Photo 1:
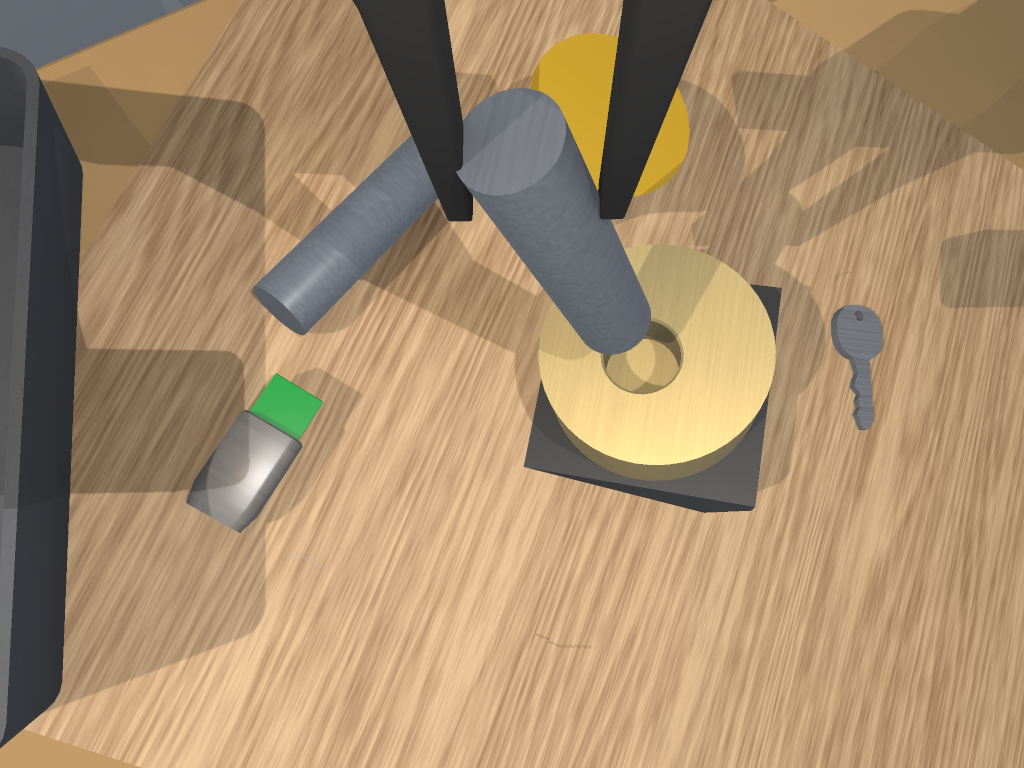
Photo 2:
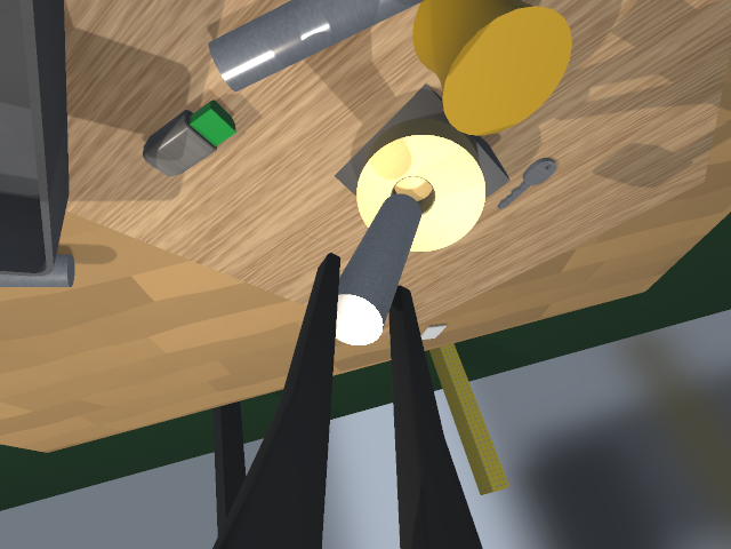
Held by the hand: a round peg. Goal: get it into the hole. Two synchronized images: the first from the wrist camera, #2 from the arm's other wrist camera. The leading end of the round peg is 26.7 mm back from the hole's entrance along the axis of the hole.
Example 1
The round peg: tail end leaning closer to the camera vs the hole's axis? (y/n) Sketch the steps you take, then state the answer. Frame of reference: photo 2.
If it were straight, the round peg would be seen about 29° from end-on
It's seen about 25° from end-on
Its tail end leans 29 - 25 = 4° closer to the camera, so its tip points farther from the camera
Answer: yes
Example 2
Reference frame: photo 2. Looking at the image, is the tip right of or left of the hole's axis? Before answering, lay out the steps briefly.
Tip at (400, 213), hole at (412, 197)
Gap along the axis ≈ 26.7 mm
Pushed straight in, it lands at (403, 188)
Its miss has a component of 10.1 px left
Scale that way ≈ 1.91 px/mm
Offset = 10.1 / 1.91 = 5.3 mm
Answer: left
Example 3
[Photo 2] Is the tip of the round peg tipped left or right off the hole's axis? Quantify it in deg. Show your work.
Tip at (400, 213)
50 mm back along its center line: (376, 267)
If it were straight, that would be at (394, 278)
The difference has a component of 19.1 px left
At about 2.71 px/mm, that's 19.1 / 2.71 = 7.0 mm
Its tail end leans asin(7.0 / 50) = 8° that way, so its tip points right
Answer: right, 8°
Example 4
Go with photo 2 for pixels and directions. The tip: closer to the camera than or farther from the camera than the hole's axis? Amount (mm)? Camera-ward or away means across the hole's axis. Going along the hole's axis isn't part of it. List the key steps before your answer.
Photo 2: tip at (400, 213), hole at (412, 197)
Photo 1: tip at (613, 318), hole at (641, 354)
Let g be the gap along the axis, d the offset away from photo 2's camera, and s the offset to the right in photo 2
s ≈ -5.3 mm
In photo 2 it looks 7.6 mm out along the axis: 0.44 g + 0.9 d + 0.02 s = 7.6
In photo 1 it looks 9.5 mm out along the axis: 0.32 g - 0.79 d + 0.52 s = 9.5
Solving: g = 26.9 mm, d = -4.6 mm
Answer: closer, 4.6 mm
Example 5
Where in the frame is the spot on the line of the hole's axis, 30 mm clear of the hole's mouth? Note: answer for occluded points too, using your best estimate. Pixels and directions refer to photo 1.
(640, 316)
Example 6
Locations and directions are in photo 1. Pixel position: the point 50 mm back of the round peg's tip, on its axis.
(561, 231)
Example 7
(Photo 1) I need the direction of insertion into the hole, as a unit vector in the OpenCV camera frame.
[0.17, 0.28, 0.95]
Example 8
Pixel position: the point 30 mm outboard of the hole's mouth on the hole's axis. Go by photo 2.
(411, 226)
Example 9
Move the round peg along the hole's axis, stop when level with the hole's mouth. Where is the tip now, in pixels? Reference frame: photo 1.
(617, 352)
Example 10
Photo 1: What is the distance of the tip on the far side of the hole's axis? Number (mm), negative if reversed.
1.3
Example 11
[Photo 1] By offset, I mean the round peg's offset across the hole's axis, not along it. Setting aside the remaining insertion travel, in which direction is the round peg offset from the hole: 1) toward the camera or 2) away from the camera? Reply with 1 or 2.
2
